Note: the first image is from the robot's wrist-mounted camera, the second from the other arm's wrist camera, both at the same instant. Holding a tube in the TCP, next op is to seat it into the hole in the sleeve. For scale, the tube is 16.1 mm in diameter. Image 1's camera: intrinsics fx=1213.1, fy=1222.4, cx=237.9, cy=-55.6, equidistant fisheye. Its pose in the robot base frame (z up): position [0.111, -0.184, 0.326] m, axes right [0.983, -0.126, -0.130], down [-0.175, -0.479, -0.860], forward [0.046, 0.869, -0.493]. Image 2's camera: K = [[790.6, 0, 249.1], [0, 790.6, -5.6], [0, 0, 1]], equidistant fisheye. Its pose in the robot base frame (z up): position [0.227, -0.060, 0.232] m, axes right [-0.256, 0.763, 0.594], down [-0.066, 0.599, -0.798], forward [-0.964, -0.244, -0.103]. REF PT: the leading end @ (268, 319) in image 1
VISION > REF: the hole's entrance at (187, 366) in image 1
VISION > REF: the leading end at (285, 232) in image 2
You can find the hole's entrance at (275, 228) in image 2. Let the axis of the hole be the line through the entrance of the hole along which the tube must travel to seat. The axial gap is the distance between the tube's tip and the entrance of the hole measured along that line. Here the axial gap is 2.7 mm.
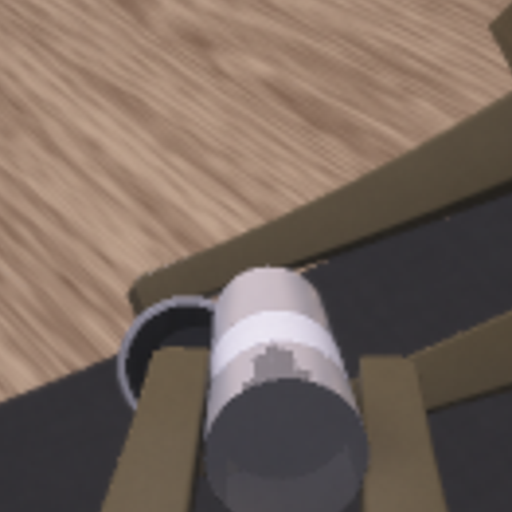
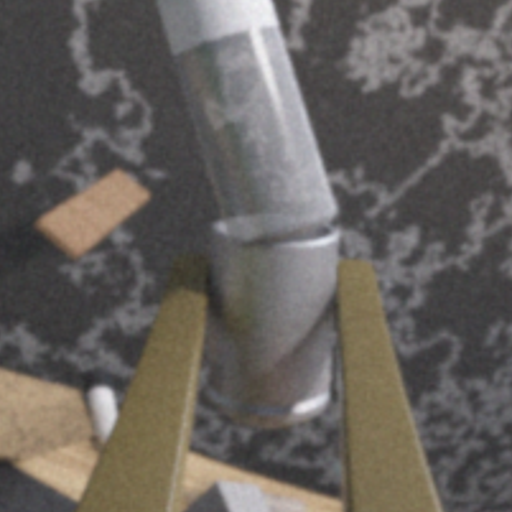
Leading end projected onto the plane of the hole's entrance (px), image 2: (284, 249)

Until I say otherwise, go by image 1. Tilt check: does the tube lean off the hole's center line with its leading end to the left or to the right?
Left

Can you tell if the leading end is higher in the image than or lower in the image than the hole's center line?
Higher

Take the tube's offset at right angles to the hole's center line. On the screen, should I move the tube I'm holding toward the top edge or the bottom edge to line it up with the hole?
bottom
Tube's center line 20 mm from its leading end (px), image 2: (245, 105)

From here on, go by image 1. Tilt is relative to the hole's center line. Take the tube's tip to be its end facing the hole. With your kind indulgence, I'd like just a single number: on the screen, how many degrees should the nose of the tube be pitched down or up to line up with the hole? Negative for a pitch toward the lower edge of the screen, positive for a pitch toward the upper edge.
-20°

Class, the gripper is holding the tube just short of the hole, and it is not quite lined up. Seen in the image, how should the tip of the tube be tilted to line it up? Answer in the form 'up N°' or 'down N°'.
down 20°
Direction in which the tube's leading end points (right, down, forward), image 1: [0.00, 0.08, 1.00]
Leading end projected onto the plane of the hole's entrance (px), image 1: (269, 321)
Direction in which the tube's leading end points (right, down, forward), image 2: [0.30, 0.94, -0.17]
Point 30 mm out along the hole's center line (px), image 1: (170, 345)
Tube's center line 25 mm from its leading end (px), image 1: (274, 364)
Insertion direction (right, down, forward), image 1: [0.03, 0.42, 0.91]
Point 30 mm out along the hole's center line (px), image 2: (282, 48)
